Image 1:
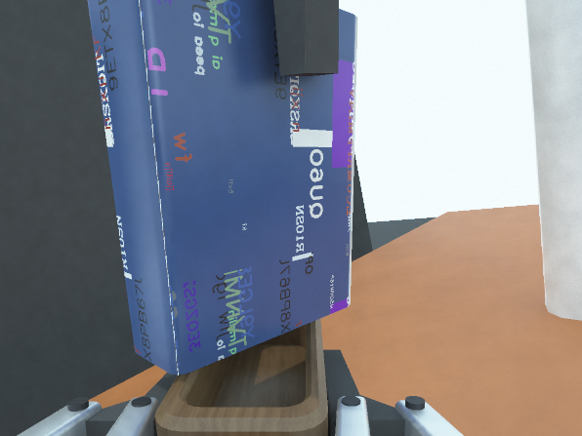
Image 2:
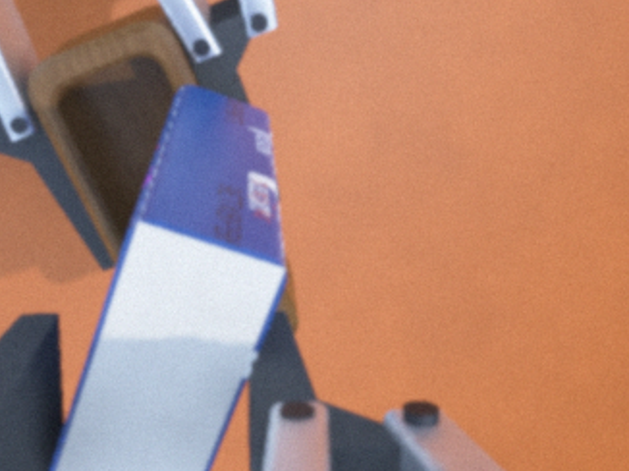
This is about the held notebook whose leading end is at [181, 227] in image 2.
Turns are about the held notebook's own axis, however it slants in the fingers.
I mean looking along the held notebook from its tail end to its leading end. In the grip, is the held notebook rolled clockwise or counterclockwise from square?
Clockwise
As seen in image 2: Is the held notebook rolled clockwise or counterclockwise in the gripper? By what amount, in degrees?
Clockwise, 19 degrees
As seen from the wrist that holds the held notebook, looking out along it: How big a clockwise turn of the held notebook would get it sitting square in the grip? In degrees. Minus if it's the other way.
-19
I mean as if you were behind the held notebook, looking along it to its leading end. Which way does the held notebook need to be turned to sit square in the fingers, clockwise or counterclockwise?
Counterclockwise
